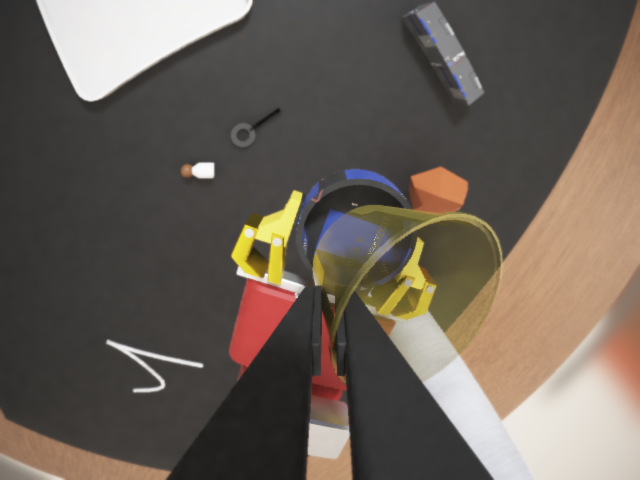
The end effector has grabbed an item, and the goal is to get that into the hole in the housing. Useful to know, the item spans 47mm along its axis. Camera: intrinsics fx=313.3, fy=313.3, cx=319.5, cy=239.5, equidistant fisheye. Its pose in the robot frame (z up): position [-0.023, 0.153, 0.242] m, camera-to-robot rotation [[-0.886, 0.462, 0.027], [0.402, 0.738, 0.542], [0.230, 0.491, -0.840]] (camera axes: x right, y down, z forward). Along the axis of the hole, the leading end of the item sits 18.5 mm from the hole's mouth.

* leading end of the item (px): (365, 259)
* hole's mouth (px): (357, 238)
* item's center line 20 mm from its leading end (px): (389, 280)
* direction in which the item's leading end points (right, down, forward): [-0.35, -0.37, 0.86]
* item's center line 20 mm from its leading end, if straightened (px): (371, 283)
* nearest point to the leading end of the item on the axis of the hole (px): (361, 256)
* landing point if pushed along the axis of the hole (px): (361, 241)
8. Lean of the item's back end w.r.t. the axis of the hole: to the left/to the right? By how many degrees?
21 degrees right
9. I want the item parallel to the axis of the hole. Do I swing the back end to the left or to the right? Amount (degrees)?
21 degrees left
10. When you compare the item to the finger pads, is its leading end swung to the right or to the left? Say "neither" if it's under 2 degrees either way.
left
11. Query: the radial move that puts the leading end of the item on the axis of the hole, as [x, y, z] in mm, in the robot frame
[1.1, -2.2, -0.6]
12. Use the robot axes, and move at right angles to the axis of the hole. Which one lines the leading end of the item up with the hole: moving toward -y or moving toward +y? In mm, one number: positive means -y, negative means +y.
2.2
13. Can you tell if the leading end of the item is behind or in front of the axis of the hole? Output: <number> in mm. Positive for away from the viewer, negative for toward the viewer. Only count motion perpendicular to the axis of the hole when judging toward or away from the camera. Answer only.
2.0
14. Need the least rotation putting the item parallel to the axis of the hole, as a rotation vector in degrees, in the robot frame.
[8, 20, 2]
